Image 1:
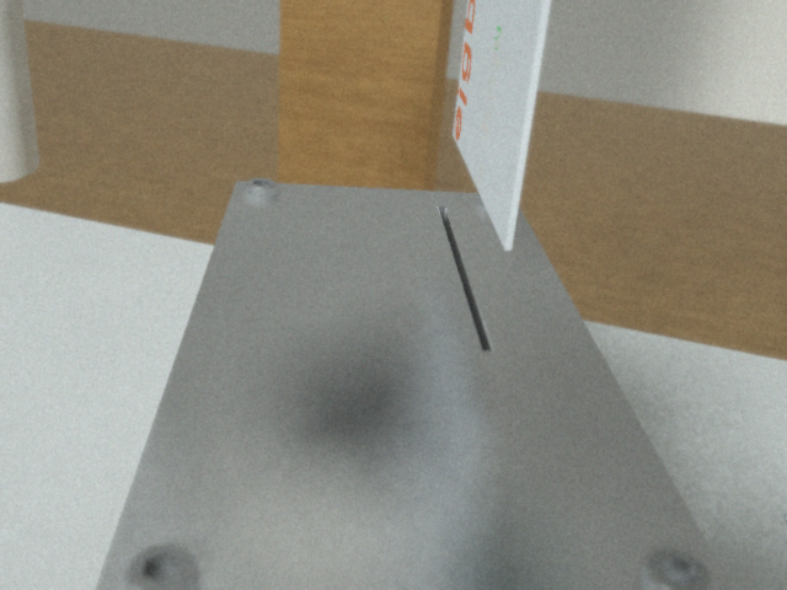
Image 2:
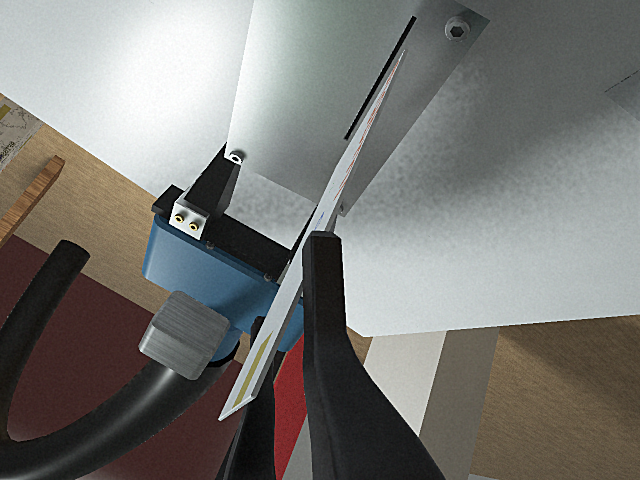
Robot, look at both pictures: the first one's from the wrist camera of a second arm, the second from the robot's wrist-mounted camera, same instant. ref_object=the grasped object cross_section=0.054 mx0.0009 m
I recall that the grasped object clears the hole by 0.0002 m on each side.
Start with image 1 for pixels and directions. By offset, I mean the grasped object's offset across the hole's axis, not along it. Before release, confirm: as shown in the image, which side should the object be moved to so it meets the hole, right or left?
Left
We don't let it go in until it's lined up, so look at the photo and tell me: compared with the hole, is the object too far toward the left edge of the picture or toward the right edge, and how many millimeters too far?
Toward the right edge, 1 mm
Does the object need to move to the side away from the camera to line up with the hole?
No
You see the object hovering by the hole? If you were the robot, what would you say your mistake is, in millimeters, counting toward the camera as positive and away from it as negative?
-2 mm
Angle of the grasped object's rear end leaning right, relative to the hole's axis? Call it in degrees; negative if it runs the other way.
0.0
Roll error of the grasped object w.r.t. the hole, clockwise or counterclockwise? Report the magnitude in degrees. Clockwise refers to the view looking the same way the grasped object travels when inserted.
0.0 degrees
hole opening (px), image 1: (460, 265)
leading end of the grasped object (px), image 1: (476, 183)
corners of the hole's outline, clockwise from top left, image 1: (439, 208), (445, 208), (490, 346), (481, 345)
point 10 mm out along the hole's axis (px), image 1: (467, 209)
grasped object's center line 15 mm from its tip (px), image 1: (488, 90)
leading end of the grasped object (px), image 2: (366, 117)
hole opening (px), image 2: (374, 88)
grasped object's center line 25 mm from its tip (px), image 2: (336, 184)
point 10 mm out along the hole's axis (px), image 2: (363, 111)
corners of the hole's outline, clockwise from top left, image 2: (410, 19), (414, 21), (348, 138), (344, 137)
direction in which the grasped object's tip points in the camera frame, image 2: [0.36, -0.81, 0.47]
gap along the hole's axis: 14 mm
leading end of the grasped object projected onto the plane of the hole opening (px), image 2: (381, 85)
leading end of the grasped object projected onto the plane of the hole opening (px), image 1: (466, 260)
